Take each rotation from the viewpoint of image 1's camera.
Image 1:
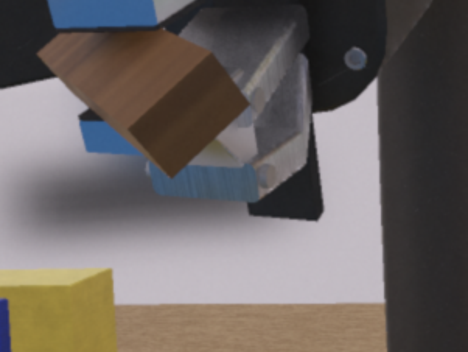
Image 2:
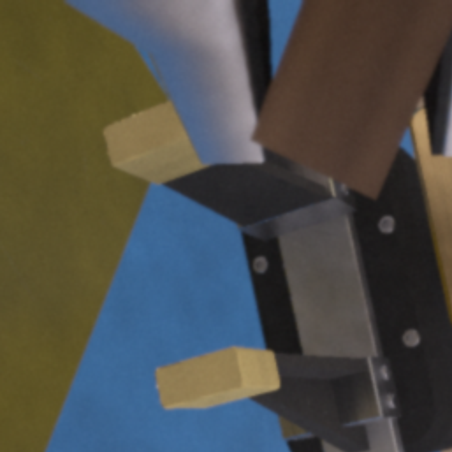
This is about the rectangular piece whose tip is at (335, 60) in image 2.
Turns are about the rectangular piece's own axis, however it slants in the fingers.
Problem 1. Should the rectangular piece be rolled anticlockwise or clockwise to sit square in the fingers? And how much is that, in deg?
26.6° clockwise

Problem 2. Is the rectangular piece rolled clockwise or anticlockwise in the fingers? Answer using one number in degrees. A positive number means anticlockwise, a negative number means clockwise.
+26.6
